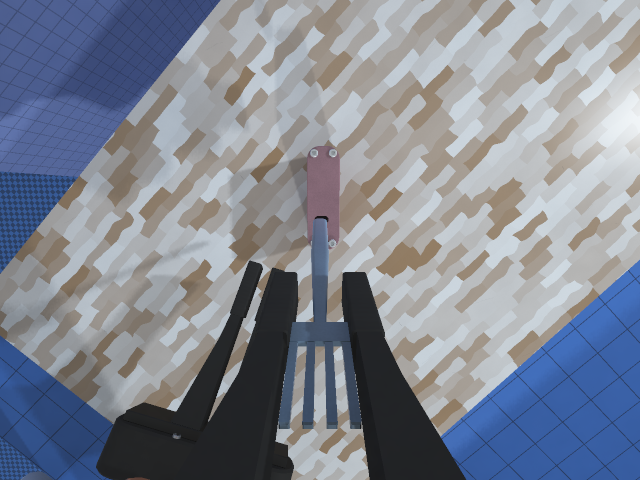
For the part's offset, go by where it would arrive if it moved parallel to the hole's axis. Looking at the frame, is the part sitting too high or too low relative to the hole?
Too high
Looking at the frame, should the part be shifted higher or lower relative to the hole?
Lower
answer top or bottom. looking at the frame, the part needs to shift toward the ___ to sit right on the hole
bottom
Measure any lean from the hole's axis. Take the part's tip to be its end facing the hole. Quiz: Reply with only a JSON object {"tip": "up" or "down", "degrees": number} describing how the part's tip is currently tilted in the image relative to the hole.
{"tip": "up", "degrees": 12}
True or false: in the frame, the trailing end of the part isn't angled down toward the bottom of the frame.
False
